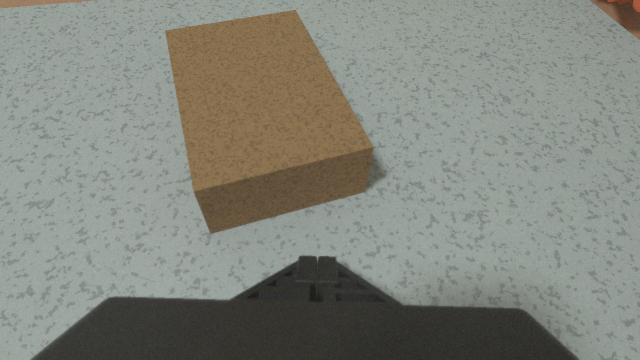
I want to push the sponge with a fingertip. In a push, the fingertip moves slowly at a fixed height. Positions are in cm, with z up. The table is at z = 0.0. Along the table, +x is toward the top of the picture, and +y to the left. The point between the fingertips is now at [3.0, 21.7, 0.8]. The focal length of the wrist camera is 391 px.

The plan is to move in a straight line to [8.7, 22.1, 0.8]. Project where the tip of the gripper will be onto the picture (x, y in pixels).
[308, 154]

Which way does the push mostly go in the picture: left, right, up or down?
up

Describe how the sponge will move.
It slides, and turns counterclockwise by about 10° (seen from above).
